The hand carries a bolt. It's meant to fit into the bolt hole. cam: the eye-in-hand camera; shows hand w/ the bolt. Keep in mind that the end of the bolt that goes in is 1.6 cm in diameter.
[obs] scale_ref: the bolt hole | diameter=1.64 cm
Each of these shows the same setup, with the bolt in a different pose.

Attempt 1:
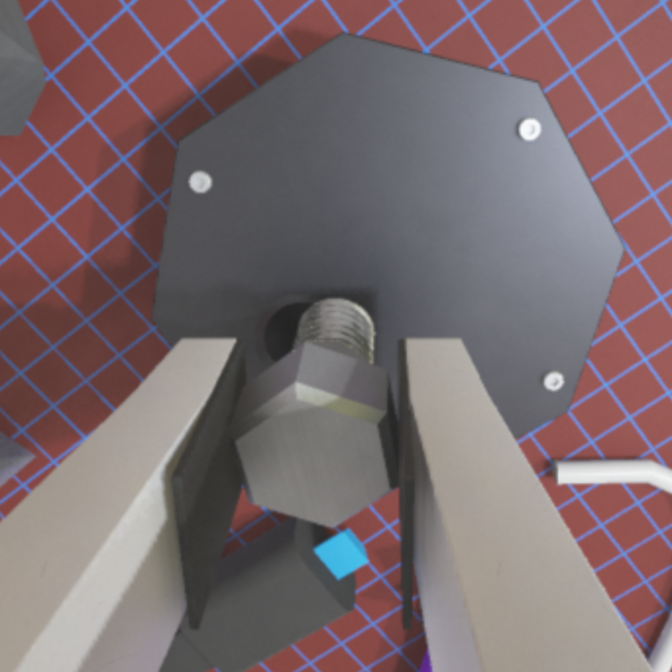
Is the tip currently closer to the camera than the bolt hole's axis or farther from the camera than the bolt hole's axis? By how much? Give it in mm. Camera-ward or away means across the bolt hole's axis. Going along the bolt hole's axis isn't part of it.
closer, 4.7 mm

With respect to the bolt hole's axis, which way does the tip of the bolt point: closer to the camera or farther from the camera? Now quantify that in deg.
closer, 8.6 deg

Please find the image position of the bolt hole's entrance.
[302, 340]

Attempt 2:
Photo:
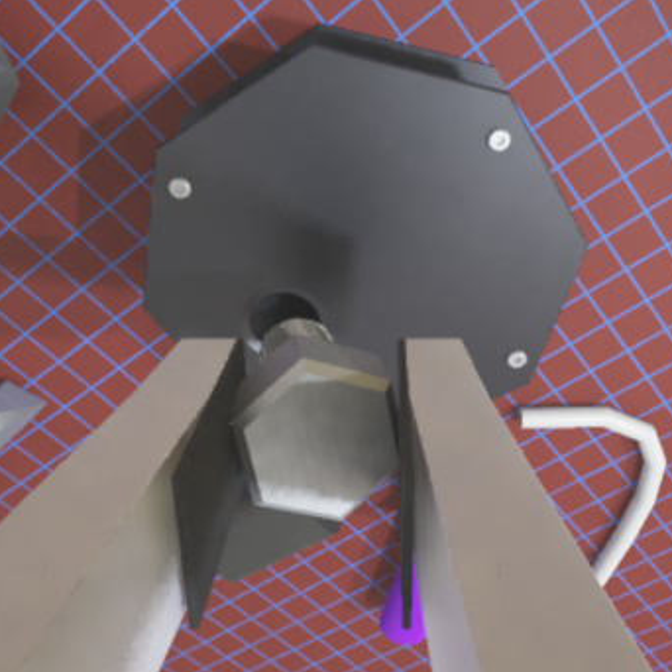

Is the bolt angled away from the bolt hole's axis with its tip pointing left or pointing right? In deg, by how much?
left, 8.6 deg

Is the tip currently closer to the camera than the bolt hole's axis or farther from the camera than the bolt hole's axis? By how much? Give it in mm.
closer, 3.2 mm

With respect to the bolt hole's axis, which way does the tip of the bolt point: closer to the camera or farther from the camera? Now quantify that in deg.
farther, 17.6 deg

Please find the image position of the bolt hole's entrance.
[284, 325]

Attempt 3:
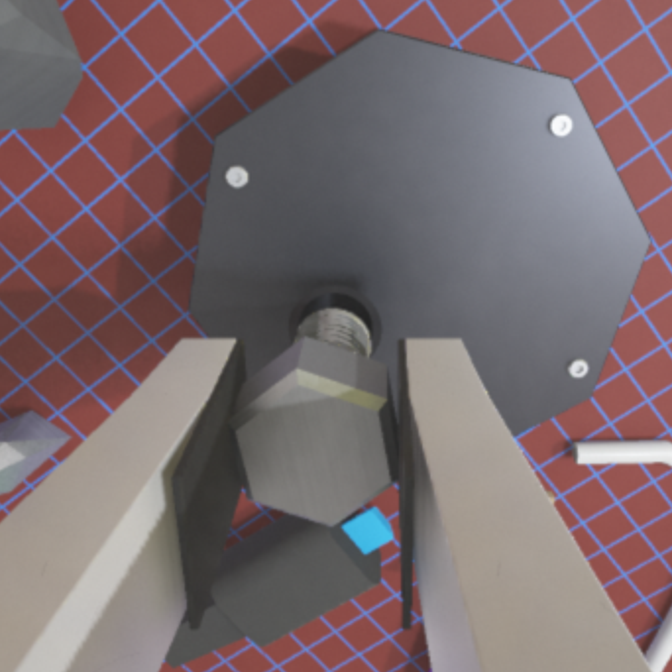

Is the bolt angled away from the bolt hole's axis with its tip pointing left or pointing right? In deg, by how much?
0.0 deg

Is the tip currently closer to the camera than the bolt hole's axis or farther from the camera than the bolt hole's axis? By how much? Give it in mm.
0.0 mm

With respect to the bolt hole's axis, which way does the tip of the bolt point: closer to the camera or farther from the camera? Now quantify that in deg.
0.0 deg

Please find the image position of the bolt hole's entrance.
[335, 329]

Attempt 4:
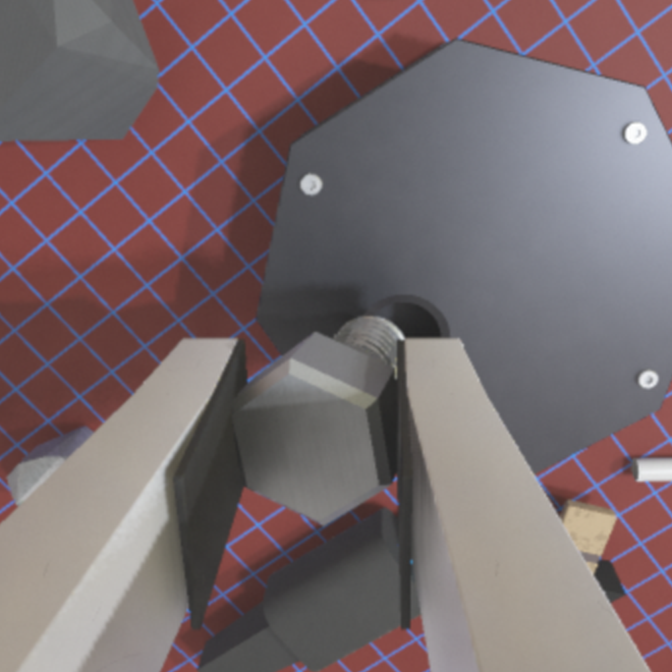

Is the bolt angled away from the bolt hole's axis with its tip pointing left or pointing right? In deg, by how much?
right, 13.1 deg

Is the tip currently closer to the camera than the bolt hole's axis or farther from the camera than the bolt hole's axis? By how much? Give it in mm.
farther, 0.2 mm

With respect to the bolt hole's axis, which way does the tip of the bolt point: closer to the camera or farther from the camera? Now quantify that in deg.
farther, 0.7 deg

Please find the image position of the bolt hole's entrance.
[403, 339]

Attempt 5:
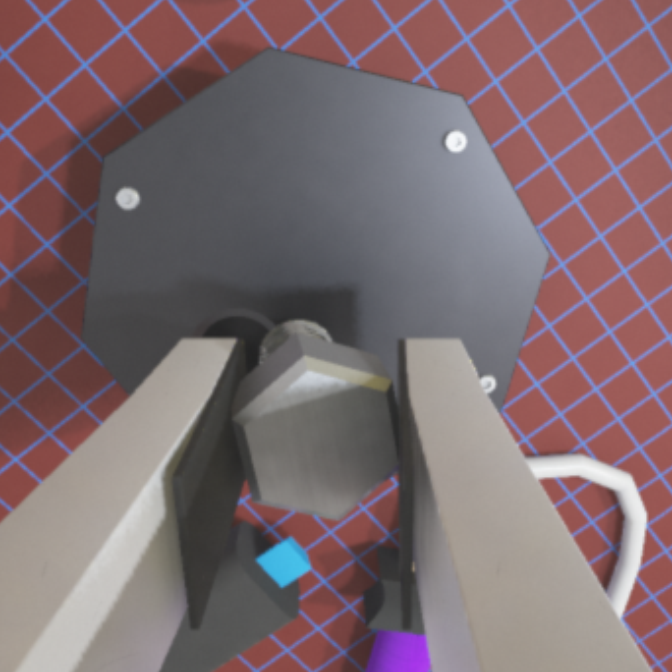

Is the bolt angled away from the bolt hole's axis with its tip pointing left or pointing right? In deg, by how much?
left, 6.3 deg

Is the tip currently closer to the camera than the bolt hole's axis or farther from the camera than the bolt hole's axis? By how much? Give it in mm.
closer, 2.9 mm

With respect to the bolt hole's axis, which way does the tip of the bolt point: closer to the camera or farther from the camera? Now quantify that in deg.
farther, 4.7 deg

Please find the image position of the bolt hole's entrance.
[237, 353]

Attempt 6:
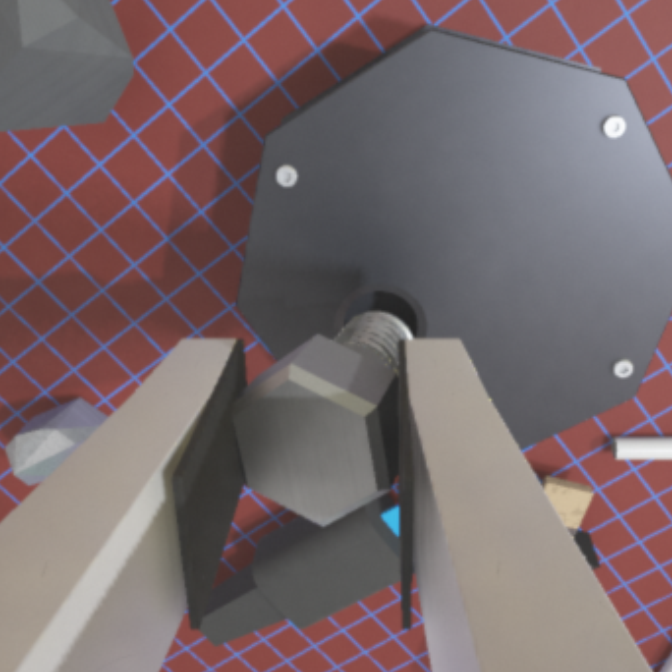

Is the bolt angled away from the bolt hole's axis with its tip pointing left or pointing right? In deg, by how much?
right, 13.5 deg

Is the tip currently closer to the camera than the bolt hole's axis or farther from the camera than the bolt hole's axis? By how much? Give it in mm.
0.0 mm

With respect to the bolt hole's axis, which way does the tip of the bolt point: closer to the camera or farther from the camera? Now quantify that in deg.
farther, 1.8 deg

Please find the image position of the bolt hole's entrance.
[380, 326]

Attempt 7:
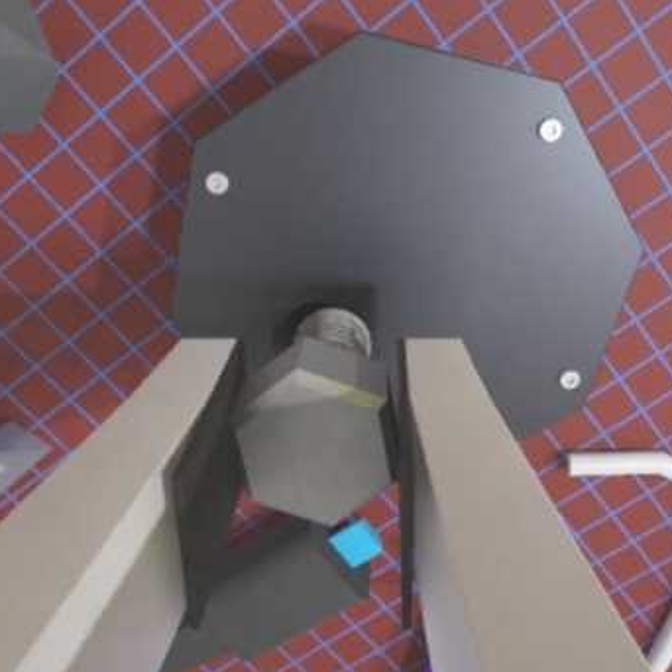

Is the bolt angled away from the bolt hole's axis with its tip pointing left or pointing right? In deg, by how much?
0.0 deg

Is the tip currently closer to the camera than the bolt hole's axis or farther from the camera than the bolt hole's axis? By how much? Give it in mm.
closer, 0.9 mm

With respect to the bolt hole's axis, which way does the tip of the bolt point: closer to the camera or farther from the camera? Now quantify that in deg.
0.0 deg

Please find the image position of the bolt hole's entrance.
[319, 339]

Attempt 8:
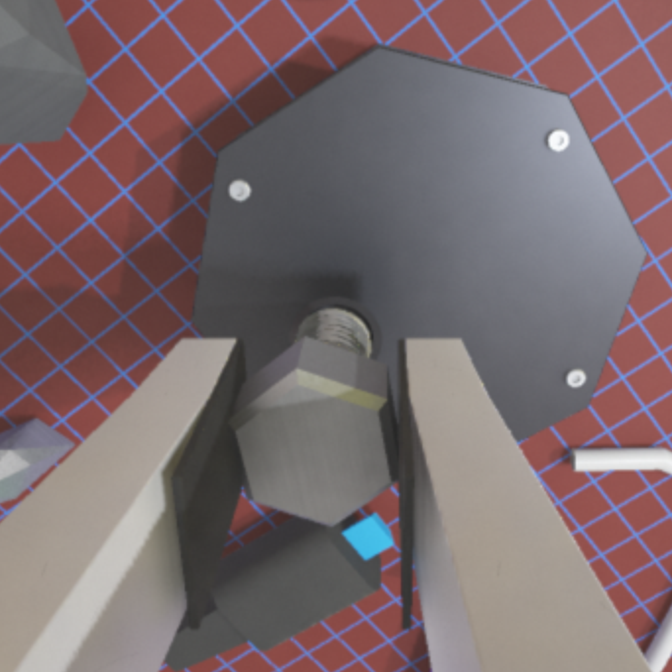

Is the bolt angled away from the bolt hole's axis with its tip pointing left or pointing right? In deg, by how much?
0.0 deg

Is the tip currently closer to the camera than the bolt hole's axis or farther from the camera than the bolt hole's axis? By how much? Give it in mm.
closer, 3.0 mm

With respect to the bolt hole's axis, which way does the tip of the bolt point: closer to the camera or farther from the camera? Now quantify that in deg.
0.0 deg

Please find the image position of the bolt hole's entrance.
[336, 339]
